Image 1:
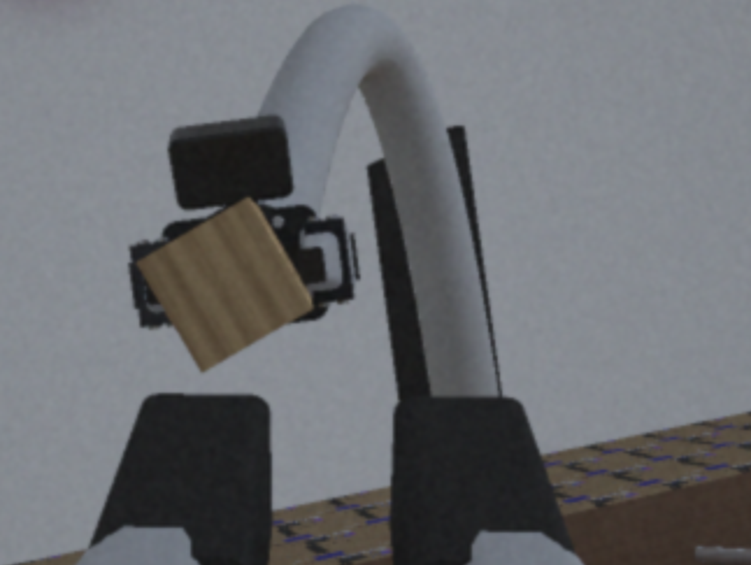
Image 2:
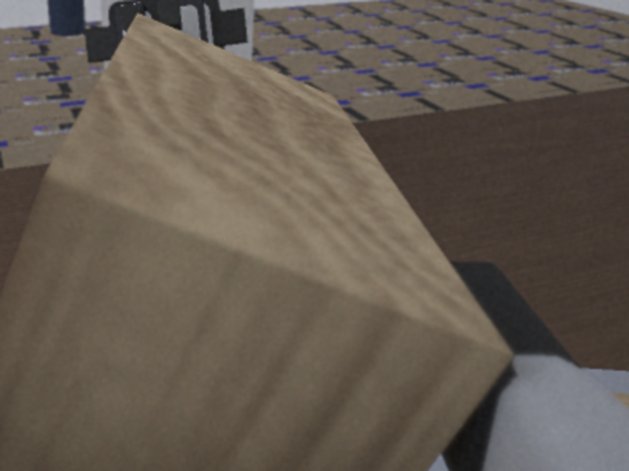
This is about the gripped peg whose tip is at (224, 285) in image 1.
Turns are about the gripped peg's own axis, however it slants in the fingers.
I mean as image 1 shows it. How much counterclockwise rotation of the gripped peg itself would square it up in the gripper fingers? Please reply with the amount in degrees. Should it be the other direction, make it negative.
-23
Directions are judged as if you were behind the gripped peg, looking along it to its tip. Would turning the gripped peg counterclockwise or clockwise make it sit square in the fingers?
counterclockwise
